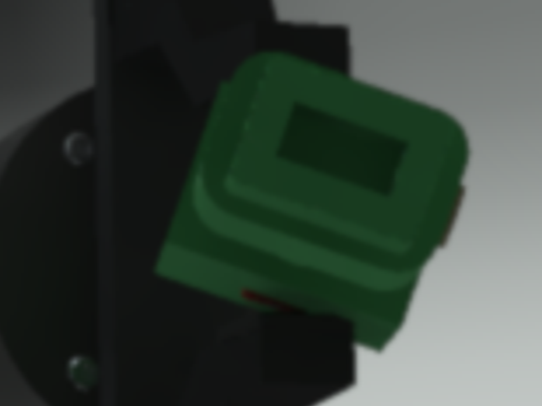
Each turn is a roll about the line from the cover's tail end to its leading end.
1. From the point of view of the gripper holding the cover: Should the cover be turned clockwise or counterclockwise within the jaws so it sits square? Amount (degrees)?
20° clockwise
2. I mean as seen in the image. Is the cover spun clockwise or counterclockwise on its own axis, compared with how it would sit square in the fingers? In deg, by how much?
20° clockwise
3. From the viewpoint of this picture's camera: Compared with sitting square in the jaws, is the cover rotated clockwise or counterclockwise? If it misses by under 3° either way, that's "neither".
clockwise
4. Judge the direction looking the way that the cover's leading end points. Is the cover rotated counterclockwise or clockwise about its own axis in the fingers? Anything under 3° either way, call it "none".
counterclockwise
